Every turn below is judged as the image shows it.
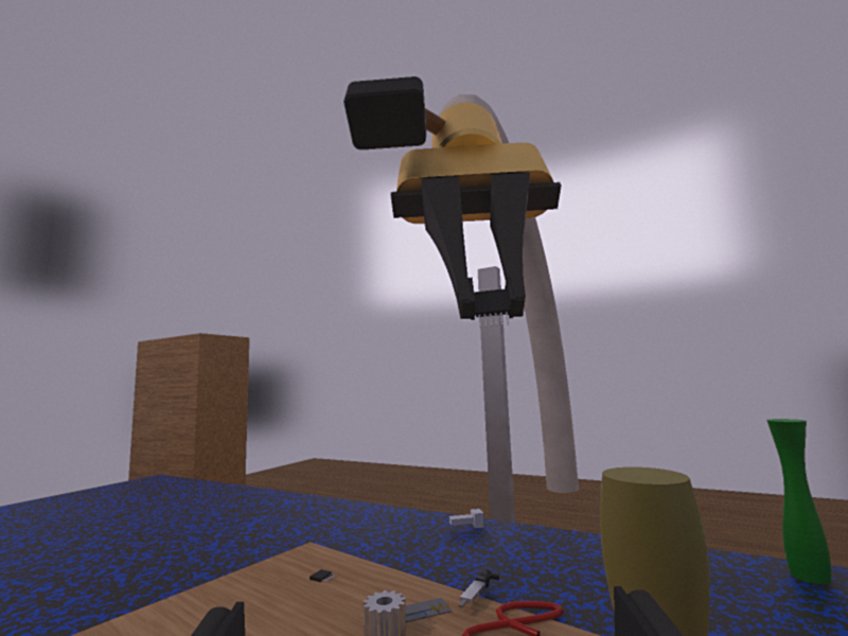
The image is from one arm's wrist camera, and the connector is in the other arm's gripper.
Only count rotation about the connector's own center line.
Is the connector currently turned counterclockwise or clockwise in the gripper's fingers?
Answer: counterclockwise
